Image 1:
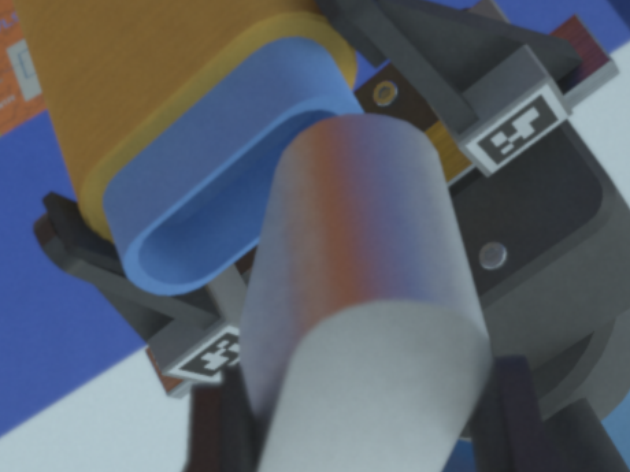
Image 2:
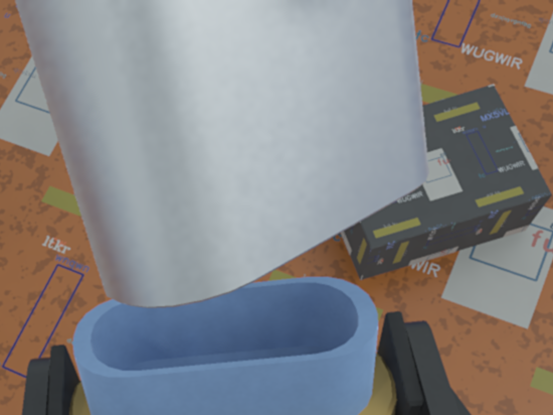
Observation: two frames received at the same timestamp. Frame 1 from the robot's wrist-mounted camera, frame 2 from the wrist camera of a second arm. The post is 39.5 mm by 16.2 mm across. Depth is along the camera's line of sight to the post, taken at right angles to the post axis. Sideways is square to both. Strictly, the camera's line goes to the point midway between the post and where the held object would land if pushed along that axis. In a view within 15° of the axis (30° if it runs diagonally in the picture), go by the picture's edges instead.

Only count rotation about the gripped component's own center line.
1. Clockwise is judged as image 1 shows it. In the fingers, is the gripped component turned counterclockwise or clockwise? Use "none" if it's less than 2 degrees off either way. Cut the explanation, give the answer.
Clockwise
